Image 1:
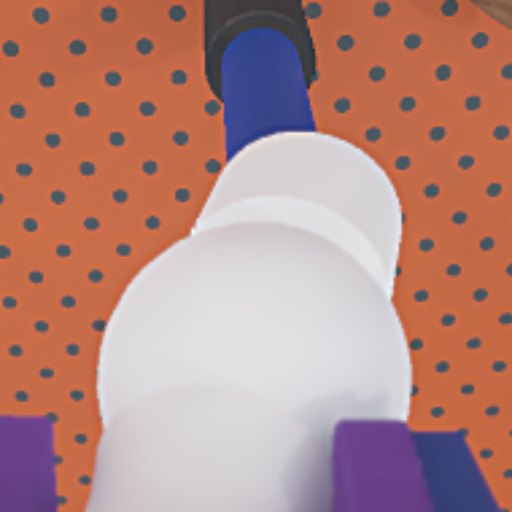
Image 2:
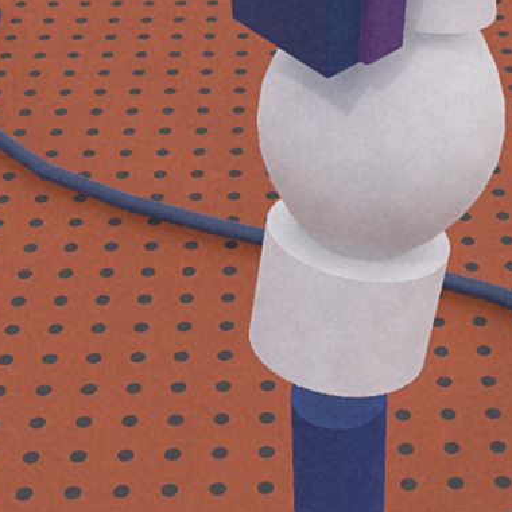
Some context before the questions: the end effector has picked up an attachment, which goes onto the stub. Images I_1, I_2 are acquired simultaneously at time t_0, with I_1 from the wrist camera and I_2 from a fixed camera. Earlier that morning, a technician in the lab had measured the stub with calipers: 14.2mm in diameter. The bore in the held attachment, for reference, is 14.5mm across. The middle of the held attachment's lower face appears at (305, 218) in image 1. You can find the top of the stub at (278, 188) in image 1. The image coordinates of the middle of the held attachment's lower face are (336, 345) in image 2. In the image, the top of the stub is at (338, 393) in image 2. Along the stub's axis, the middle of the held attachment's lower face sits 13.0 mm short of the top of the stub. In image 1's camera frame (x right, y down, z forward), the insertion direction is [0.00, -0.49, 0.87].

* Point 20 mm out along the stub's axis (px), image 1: (288, 260)
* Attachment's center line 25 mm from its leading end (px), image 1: (270, 324)
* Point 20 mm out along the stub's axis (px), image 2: (338, 291)
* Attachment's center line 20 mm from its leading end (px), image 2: (361, 220)
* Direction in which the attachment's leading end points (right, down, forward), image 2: [-0.18, 0.86, 0.48]
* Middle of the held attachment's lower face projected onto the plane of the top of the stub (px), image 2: (337, 410)
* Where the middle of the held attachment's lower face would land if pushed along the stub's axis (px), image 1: (296, 174)
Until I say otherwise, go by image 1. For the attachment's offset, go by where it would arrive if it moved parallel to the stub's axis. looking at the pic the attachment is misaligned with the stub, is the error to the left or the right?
to the right
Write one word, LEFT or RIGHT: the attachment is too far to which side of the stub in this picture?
RIGHT
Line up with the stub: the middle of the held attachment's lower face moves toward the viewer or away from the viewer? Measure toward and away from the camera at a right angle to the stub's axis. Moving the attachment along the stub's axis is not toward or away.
Away
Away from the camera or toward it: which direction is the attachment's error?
Toward the camera.
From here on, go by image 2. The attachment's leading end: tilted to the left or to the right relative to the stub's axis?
Left
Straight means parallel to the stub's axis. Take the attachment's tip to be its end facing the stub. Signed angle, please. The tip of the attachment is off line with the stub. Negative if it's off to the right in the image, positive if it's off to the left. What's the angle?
9°
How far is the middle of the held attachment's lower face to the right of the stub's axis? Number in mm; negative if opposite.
0
